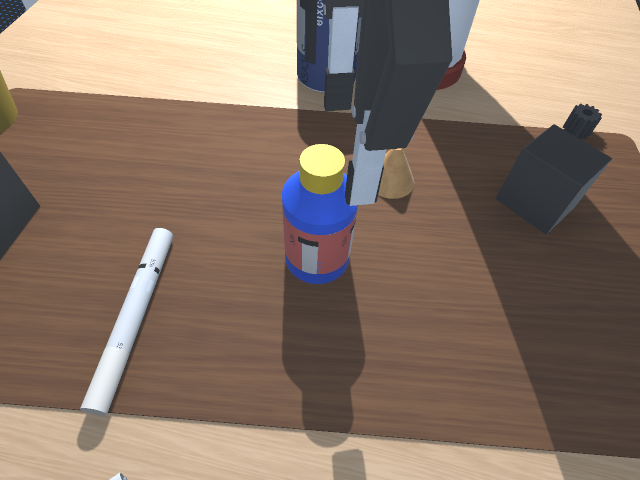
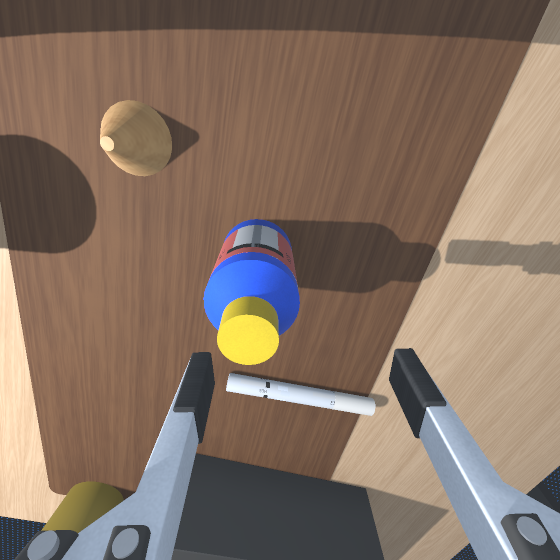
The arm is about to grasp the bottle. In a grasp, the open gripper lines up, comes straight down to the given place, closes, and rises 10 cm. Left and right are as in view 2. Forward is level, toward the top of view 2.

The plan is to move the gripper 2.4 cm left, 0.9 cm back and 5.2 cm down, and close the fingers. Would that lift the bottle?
Yes.
